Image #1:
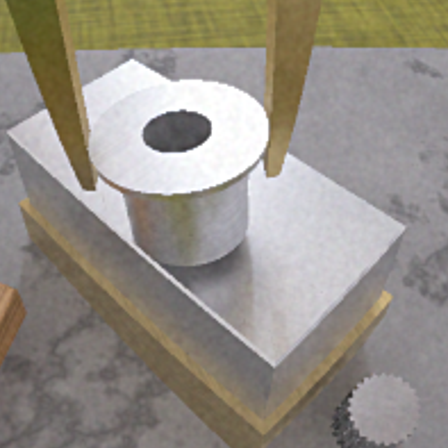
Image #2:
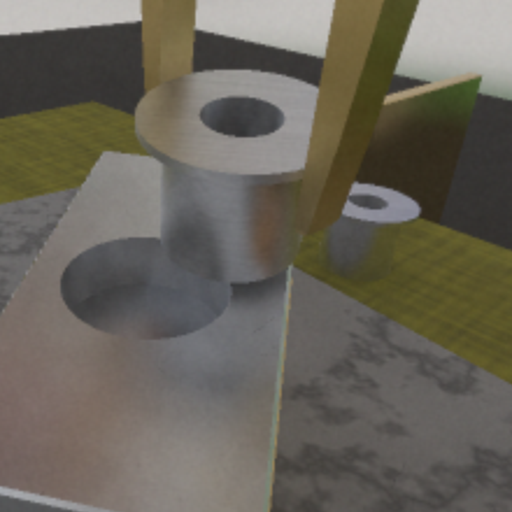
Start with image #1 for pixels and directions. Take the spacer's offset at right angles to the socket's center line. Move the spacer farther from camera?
Yes

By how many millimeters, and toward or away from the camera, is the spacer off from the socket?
21 mm toward the camera.

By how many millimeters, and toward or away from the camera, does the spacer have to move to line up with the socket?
21 mm away from the camera.

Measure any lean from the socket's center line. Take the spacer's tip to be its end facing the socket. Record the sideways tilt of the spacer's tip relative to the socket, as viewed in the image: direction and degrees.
Right, 3°

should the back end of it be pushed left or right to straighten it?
right

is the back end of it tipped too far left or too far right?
left

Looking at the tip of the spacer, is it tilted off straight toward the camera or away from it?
Toward

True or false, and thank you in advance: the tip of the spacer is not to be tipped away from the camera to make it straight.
False

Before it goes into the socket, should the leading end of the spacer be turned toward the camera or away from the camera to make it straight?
away
